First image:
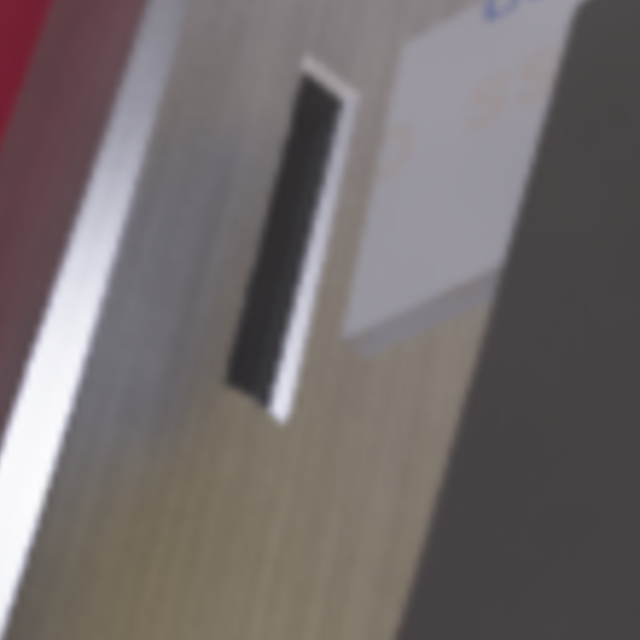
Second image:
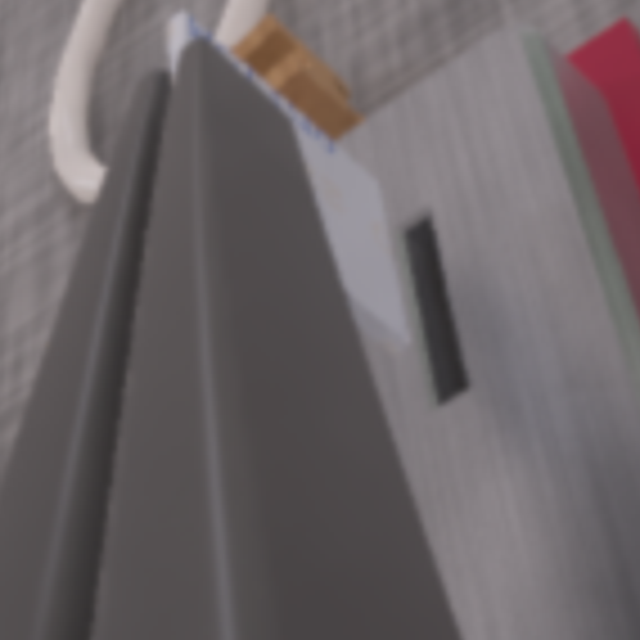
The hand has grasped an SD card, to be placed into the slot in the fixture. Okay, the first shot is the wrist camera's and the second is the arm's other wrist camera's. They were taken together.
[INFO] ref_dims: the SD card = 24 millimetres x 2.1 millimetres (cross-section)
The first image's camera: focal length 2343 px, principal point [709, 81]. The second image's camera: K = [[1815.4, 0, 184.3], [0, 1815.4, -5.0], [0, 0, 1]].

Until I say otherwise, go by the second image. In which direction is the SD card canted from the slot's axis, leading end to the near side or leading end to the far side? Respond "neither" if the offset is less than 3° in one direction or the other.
neither
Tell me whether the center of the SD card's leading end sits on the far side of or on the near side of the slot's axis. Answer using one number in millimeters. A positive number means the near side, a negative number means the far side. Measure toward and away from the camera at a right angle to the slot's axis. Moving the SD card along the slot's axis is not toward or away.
1
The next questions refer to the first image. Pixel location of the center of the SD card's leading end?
[383, 194]
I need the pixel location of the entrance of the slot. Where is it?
[295, 228]
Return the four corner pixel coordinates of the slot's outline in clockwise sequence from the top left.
[309, 65], [350, 96], [278, 408], [231, 378]
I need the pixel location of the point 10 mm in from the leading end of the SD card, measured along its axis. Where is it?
[497, 136]
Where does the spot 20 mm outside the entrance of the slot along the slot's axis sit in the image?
[517, 113]
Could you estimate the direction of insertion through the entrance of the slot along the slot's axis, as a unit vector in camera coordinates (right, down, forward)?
[-0.77, 0.38, 0.51]
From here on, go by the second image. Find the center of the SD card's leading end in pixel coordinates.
[386, 265]
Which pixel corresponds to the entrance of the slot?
[430, 302]
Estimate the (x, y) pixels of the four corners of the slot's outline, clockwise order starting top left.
[398, 229], [426, 210], [465, 385], [434, 404]
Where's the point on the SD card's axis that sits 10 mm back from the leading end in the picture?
[325, 212]
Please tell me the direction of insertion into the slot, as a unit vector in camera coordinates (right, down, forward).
[0.67, 0.59, 0.45]
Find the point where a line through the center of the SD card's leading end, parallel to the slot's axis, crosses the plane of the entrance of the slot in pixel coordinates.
[433, 305]
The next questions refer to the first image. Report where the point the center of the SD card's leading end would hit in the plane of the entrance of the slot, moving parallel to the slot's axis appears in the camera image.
[297, 238]
